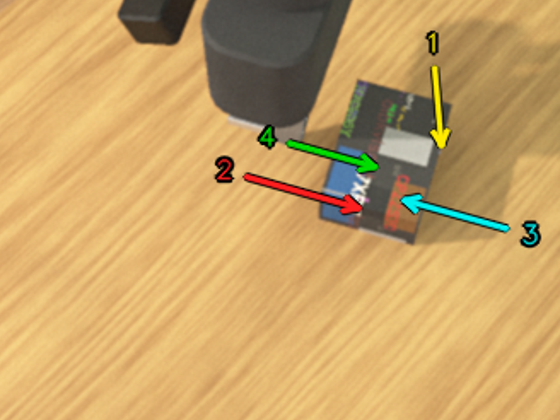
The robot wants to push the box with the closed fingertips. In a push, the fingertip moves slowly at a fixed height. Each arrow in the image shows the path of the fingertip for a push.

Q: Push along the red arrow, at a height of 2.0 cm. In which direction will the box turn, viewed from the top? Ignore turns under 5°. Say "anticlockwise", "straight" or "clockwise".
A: anticlockwise
